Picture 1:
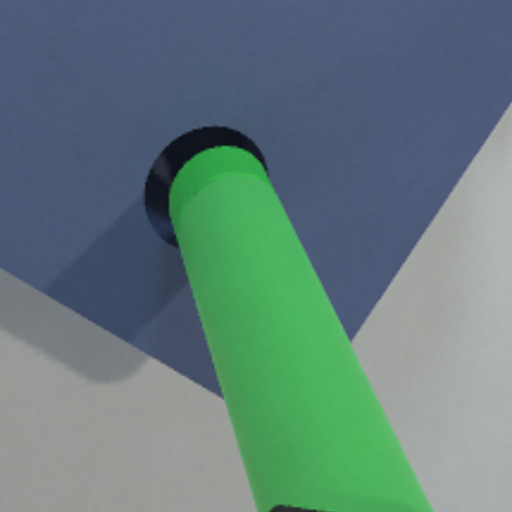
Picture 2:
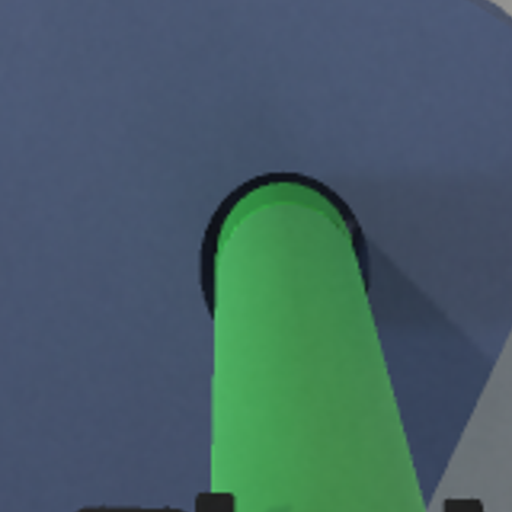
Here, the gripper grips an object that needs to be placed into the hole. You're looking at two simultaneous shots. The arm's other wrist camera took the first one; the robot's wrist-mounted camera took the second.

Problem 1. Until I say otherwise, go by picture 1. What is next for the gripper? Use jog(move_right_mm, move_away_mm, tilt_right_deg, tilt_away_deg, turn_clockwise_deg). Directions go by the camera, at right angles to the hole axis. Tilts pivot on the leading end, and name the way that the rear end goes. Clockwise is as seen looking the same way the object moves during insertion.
jog(-1.1, -0.5, 0, 0, 0)
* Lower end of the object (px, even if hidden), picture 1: [217, 193]
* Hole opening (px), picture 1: [207, 188]
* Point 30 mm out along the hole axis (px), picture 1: [258, 327]
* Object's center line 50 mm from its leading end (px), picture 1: [329, 477]
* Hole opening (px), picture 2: [284, 267]
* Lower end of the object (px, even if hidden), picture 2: [284, 256]
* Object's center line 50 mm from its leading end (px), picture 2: [313, 491]
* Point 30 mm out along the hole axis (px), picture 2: [296, 388]
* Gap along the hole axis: 1.1 mm
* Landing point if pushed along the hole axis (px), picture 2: [284, 253]
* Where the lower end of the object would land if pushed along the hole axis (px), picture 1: [216, 188]
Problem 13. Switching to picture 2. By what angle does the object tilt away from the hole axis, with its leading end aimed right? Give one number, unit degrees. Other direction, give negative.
-0.4
